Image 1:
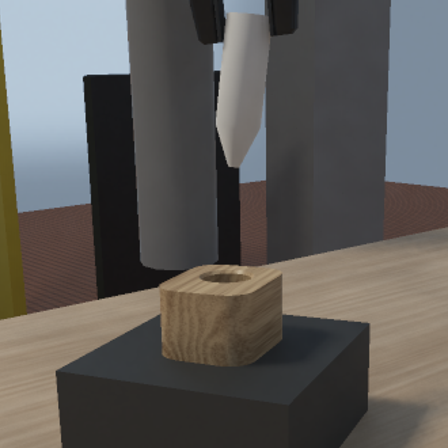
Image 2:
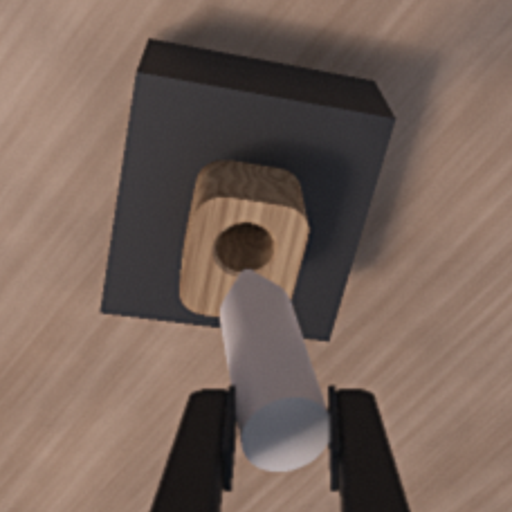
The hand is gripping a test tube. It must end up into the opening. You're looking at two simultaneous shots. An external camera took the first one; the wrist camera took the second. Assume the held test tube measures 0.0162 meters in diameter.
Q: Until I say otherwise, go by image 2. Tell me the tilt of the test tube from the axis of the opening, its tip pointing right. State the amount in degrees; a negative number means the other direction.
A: -6.5

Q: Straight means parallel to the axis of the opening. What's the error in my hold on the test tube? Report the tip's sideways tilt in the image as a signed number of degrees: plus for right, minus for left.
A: -6.5°

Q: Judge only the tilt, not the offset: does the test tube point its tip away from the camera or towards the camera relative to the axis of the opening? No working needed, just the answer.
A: away

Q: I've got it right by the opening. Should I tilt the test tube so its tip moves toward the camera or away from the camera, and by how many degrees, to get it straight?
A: Tip toward the camera, 3.3°

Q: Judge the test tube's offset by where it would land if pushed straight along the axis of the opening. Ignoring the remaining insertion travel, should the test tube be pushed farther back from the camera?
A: Yes.

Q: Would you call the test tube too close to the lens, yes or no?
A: Yes
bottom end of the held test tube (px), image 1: (233,166)
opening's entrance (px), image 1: (226,276)
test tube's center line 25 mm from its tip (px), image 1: (241,95)
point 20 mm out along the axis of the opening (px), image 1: (225,220)
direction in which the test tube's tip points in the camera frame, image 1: [-0.10, 0.96, 0.26]
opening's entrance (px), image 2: (245,249)
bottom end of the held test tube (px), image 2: (246,276)
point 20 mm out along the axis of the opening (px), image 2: (246,290)
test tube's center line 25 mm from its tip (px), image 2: (262,340)
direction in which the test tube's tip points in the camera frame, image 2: [-0.19, -0.32, 0.93]
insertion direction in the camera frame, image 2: [-0.08, -0.38, 0.92]
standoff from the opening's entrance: 37 mm
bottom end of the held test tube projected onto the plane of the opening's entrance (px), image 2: (244,201)
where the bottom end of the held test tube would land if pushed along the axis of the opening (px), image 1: (235,265)
